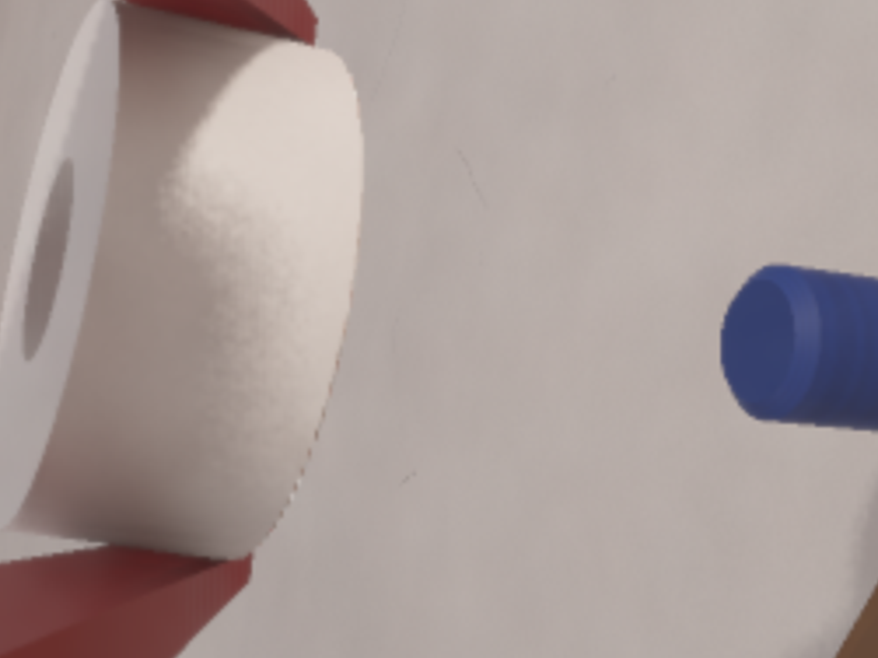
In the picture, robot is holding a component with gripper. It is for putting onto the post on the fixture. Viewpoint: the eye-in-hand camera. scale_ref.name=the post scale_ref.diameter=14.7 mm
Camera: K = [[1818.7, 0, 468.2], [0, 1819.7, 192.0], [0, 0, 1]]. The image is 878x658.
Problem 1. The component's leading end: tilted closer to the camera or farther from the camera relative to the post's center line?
closer
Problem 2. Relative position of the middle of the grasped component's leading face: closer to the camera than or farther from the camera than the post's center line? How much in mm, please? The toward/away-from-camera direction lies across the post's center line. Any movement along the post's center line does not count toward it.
closer, 2 mm
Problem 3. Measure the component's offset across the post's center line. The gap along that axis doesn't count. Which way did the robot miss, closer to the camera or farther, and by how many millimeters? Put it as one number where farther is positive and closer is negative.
-2 mm
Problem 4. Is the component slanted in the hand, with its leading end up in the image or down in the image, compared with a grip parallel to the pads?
down
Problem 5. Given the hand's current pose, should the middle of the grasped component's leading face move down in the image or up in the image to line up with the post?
up
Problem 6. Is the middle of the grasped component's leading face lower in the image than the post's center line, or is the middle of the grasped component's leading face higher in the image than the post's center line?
lower
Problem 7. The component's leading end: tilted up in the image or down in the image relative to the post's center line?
down
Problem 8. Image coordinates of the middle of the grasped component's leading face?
[273, 301]
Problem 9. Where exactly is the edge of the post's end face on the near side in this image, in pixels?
[794, 344]
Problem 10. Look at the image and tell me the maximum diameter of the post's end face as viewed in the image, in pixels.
123 px
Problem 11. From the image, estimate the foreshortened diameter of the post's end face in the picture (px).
74 px
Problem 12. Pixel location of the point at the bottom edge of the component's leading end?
[225, 556]
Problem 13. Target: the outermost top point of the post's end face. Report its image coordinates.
[762, 279]
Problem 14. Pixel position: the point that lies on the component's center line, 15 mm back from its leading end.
[86, 266]
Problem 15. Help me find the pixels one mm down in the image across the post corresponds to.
10.9
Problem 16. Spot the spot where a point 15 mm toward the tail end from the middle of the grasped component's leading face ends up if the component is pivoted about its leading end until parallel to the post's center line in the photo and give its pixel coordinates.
[89, 280]
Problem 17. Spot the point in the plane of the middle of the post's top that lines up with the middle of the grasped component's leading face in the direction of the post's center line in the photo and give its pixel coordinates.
[767, 357]
